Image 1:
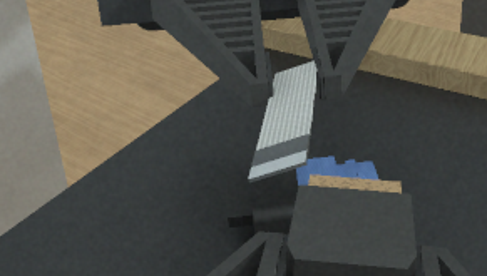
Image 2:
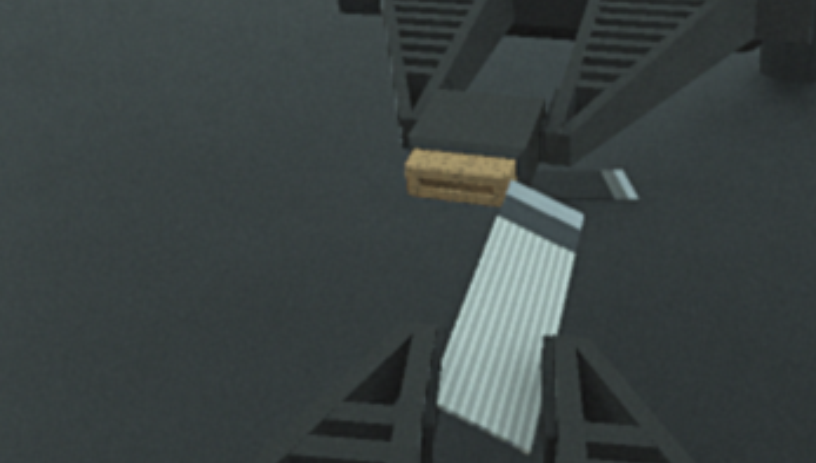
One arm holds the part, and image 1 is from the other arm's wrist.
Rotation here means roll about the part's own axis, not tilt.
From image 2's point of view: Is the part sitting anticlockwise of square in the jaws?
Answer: no
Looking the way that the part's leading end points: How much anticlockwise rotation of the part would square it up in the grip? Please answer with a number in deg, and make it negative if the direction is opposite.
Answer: 19
